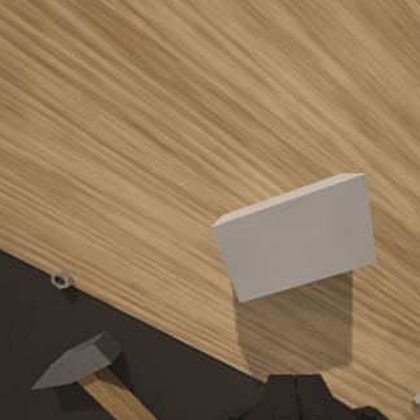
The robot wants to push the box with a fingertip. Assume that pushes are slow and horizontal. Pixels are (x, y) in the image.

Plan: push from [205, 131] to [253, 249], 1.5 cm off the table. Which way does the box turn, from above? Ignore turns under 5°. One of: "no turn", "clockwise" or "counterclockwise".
counterclockwise
